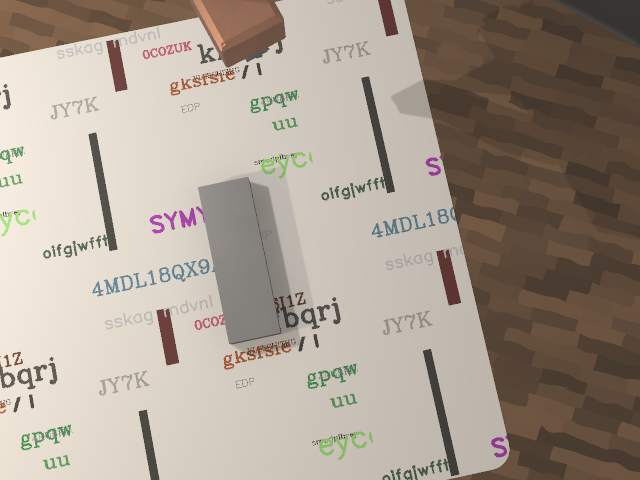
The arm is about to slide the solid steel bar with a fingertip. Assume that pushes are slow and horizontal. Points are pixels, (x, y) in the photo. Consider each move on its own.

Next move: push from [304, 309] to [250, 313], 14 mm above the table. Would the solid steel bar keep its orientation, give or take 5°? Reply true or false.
false

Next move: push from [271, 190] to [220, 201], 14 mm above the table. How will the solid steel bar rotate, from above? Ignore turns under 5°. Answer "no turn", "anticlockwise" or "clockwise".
anticlockwise

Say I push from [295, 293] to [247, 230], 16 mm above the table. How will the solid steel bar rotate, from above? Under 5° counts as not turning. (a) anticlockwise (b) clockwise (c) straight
a

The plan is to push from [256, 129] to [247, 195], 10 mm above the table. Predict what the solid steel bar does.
It slides along with almost no turn.

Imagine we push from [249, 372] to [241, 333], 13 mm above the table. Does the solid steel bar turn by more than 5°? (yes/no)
no

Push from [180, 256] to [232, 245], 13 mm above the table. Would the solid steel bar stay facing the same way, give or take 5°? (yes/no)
no

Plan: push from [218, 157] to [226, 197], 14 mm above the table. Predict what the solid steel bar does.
It slides along with almost no turn.

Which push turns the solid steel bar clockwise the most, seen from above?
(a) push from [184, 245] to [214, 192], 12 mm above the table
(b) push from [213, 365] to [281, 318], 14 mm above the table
(a)

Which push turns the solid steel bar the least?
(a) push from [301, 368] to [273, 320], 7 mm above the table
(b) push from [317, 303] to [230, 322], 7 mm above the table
(a)

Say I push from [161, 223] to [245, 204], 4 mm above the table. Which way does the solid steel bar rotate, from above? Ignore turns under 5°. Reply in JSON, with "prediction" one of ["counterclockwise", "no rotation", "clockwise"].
{"prediction": "clockwise"}

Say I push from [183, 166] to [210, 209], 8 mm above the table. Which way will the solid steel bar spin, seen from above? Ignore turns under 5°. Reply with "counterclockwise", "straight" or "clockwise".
straight
